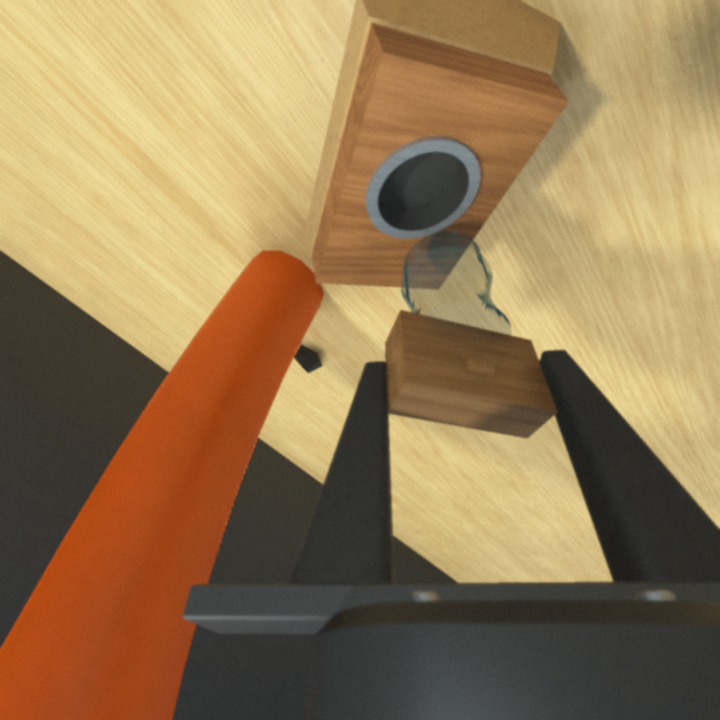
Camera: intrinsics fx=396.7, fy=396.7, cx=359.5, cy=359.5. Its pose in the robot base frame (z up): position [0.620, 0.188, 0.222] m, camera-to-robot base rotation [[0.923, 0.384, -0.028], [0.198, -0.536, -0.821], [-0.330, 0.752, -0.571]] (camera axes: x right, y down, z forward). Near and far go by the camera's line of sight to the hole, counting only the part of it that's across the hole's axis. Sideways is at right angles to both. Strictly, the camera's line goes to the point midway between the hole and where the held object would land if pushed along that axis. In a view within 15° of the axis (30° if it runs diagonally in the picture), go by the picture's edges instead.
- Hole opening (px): [423, 195]
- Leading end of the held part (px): [441, 264]
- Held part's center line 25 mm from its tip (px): [450, 306]
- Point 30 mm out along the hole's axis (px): [446, 259]
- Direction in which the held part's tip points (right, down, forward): [0.02, -0.74, 0.67]
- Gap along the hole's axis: 12.9 mm
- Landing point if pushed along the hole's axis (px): [433, 240]
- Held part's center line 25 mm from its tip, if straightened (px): [460, 317]
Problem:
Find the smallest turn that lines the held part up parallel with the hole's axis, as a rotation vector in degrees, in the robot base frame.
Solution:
[10, 14, -5]
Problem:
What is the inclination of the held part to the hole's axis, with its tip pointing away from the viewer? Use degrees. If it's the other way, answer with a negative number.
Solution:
17
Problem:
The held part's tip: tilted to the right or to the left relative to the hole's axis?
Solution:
Right
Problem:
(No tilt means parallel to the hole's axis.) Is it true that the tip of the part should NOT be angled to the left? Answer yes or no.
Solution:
no
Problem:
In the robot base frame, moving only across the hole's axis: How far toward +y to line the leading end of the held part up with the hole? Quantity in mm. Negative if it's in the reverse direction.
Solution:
20.6
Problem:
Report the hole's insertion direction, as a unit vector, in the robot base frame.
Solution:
[-0.51, 0.05, -0.86]
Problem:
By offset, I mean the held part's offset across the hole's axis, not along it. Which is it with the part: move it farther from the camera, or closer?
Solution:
Move it closer to the camera, 23.8 mm.
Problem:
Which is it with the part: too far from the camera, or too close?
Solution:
Too far from the camera, 23.8 mm.
